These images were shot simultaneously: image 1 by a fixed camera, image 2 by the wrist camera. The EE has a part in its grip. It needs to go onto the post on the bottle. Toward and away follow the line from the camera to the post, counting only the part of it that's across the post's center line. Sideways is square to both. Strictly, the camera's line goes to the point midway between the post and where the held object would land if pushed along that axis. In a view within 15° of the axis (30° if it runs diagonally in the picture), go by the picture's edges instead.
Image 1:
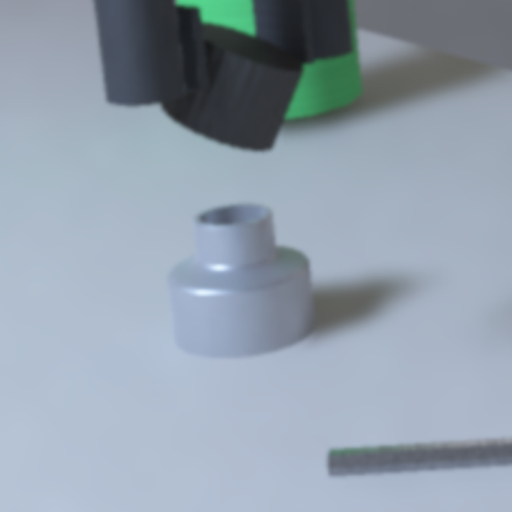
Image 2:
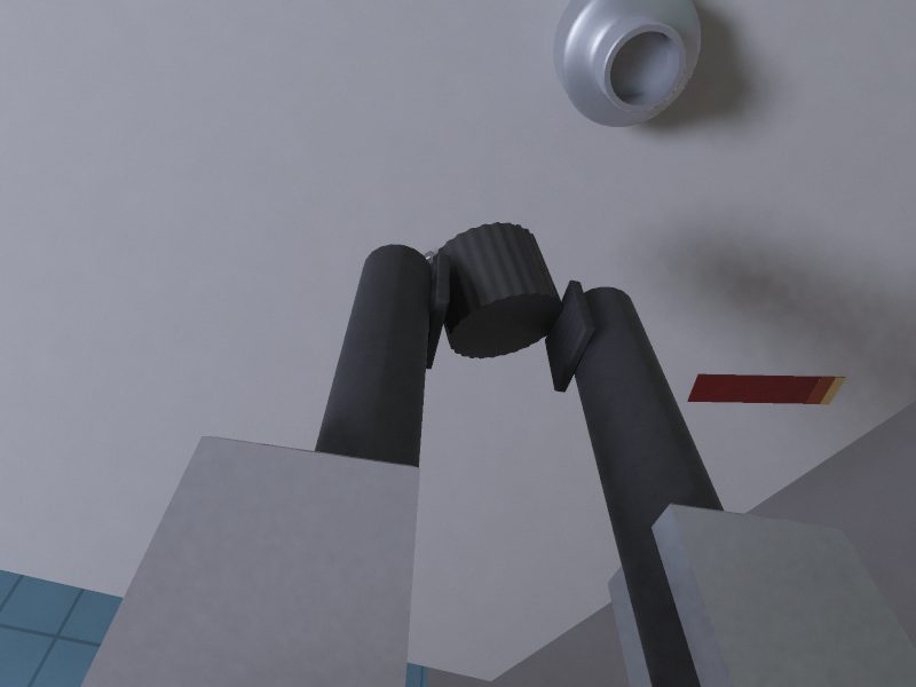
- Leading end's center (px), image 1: [217, 125]
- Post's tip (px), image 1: [232, 214]
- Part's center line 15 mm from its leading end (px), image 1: [244, 55]
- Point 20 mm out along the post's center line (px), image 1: [222, 130]
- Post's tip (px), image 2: [644, 69]
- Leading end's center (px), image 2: [483, 261]
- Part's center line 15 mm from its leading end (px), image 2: [503, 319]
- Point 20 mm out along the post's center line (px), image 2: [671, 93]
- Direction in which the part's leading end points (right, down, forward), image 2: [-0.25, -0.85, 0.46]
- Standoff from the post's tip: 32.3 mm
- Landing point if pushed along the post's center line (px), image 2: [478, 197]
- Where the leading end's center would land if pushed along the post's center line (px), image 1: [234, 281]

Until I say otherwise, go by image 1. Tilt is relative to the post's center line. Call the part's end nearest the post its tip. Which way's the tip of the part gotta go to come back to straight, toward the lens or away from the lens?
Toward

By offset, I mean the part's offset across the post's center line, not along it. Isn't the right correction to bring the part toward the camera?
No

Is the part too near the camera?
Yes

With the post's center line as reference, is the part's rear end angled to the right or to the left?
Right

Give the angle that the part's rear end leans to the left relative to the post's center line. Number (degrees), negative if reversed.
-26.7
